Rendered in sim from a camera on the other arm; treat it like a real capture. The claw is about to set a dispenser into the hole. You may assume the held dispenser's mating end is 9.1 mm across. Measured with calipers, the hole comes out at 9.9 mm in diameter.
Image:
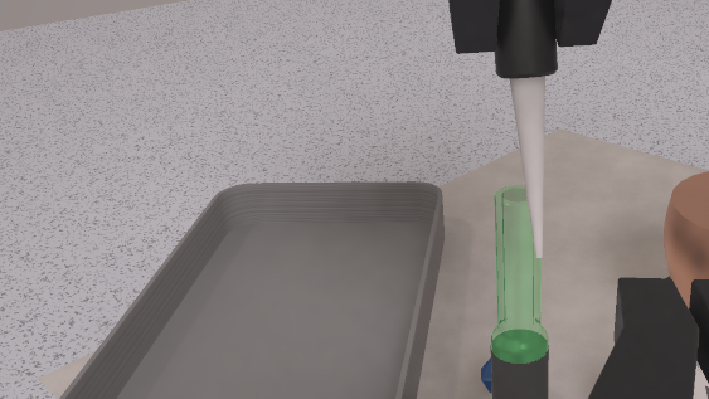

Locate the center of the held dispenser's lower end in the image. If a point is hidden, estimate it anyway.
[539, 257]
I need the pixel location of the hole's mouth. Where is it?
[517, 194]
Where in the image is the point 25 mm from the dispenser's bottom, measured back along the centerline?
[533, 164]
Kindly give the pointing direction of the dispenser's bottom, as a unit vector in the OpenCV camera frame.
[0.08, 0.97, 0.23]
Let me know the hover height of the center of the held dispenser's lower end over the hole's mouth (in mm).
2
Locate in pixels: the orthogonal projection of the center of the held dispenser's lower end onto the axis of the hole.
[517, 189]
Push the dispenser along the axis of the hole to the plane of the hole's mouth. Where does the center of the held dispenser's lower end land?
[539, 263]
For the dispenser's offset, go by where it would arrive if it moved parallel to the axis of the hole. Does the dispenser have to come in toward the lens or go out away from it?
out
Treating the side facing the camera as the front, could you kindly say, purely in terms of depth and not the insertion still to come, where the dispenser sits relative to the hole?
In front of it
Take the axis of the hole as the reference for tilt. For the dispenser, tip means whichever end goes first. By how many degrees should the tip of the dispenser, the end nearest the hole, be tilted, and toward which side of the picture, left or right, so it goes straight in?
3° to the left
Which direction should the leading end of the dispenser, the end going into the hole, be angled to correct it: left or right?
left
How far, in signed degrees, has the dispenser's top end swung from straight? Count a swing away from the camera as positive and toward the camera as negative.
+13°
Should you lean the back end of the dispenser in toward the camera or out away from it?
toward
